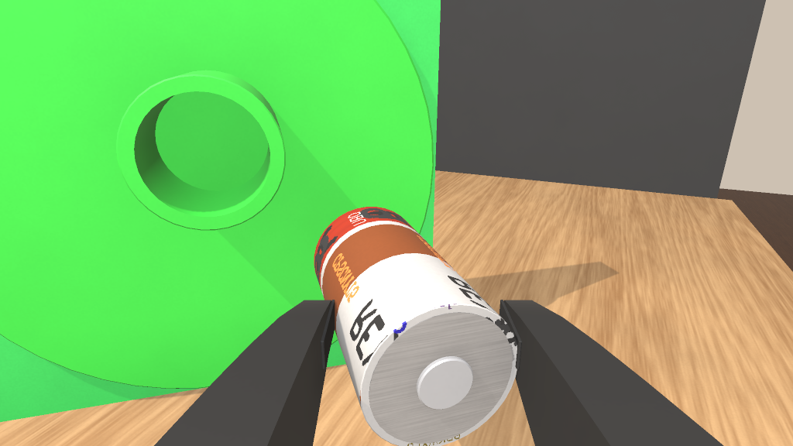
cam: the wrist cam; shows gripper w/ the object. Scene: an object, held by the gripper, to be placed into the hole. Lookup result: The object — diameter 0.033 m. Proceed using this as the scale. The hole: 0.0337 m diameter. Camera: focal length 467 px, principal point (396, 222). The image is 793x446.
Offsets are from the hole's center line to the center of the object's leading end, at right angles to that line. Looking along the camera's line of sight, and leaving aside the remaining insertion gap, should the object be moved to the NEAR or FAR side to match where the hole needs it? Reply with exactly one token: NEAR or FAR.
NEAR

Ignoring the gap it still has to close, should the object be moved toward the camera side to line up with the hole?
Yes

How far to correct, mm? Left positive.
38.2 mm

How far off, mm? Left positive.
-38.2 mm

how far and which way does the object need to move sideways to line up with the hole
38.2 mm left

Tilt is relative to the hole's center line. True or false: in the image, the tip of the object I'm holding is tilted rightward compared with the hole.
False

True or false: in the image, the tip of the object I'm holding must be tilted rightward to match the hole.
True

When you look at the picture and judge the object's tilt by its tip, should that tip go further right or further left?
The tip should go further right.
